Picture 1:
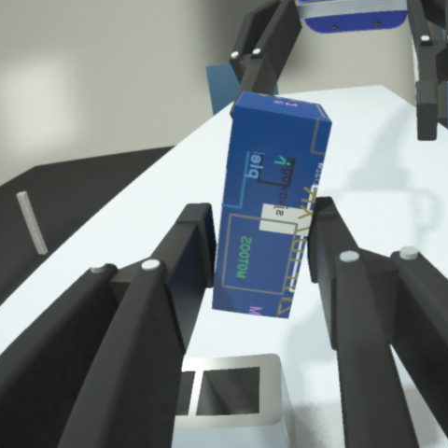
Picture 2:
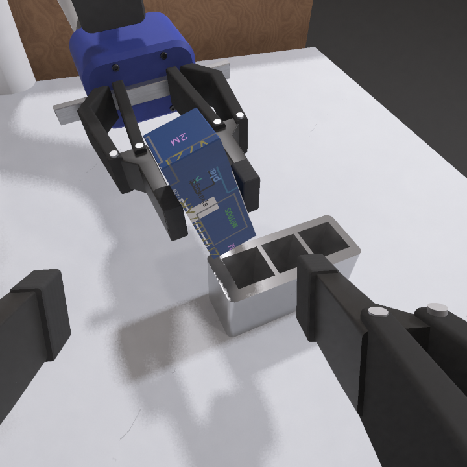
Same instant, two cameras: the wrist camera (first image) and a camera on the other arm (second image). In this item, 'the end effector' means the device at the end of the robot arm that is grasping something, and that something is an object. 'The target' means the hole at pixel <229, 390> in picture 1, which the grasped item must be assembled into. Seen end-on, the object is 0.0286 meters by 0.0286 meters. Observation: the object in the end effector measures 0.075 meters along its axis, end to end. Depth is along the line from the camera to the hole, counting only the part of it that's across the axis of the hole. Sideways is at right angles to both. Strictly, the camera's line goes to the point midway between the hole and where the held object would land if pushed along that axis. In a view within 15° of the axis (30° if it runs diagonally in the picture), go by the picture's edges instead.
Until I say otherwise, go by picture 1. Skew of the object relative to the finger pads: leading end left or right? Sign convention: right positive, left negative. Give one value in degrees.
-13

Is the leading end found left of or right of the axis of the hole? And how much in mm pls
right, 22.4 mm

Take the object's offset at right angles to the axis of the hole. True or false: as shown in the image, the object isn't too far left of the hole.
True

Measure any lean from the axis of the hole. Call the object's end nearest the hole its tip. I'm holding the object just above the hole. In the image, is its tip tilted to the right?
No

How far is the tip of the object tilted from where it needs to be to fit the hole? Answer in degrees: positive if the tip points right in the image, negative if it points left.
-16°
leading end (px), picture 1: [251, 292]
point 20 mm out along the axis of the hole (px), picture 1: [218, 364]
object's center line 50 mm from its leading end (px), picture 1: [270, 176]
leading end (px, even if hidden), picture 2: [225, 231]
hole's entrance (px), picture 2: [248, 266]
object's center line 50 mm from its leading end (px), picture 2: [198, 175]
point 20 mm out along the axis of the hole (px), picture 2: [249, 249]
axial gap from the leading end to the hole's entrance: 54.7 mm
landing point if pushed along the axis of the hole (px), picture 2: [224, 282]
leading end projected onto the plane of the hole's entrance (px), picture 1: [273, 378]

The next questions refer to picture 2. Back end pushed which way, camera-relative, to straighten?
Away from the camera.

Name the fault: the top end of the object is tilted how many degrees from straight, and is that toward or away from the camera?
7 degrees toward the camera
